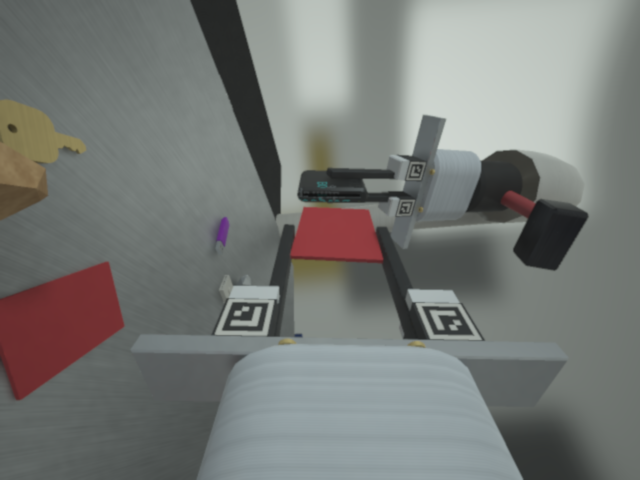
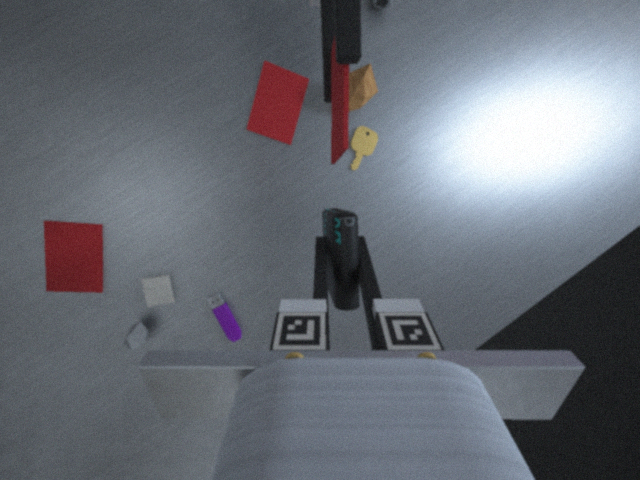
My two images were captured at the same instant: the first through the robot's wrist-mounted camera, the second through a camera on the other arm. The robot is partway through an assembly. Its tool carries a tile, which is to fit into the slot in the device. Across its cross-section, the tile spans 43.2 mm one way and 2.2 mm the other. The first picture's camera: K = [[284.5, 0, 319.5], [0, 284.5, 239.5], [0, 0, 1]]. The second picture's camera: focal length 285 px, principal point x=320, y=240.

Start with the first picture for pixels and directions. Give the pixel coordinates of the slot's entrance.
x=331, y=195
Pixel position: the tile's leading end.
x=336, y=209
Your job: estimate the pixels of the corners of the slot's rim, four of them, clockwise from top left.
x=302, y=193, x=361, y=194, x=360, y=197, x=302, y=196
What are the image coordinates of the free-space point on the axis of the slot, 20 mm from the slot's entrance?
x=332, y=206
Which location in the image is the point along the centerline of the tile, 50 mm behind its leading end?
x=336, y=245
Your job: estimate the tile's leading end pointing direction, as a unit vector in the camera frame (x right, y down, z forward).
[0.05, -0.46, 0.88]
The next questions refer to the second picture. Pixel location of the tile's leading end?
x=338, y=157
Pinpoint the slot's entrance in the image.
x=337, y=210
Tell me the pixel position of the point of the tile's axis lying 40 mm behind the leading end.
x=339, y=74
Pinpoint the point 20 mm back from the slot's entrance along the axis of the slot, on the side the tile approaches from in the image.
x=336, y=171
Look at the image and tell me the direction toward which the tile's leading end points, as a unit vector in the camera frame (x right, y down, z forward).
[0.00, 0.99, 0.11]
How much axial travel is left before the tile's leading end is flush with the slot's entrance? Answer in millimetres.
27 mm
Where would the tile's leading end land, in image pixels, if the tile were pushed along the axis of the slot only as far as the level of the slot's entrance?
x=339, y=210
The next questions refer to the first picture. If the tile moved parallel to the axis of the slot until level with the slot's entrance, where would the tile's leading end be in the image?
x=334, y=194
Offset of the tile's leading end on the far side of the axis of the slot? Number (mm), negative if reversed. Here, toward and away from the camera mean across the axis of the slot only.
0
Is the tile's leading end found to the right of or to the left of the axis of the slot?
Right
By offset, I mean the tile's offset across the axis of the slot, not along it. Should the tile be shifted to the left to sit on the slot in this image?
Yes
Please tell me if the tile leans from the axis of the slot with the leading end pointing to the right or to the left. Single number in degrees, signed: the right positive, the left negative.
2
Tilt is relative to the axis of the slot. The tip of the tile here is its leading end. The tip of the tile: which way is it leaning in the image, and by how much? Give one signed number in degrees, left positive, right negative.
-2°
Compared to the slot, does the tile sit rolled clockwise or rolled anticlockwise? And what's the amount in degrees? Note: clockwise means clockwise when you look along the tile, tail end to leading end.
Clockwise, 1°
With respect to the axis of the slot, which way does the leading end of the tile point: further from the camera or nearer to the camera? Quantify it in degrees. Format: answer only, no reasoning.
Further, 3°
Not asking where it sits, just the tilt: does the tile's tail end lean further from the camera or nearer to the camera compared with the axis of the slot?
Nearer
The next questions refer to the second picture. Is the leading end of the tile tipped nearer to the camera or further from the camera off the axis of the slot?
Nearer
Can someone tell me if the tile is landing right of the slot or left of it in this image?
It's landing right of it.
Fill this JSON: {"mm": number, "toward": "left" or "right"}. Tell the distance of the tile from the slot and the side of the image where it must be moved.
{"mm": 1, "toward": "left"}
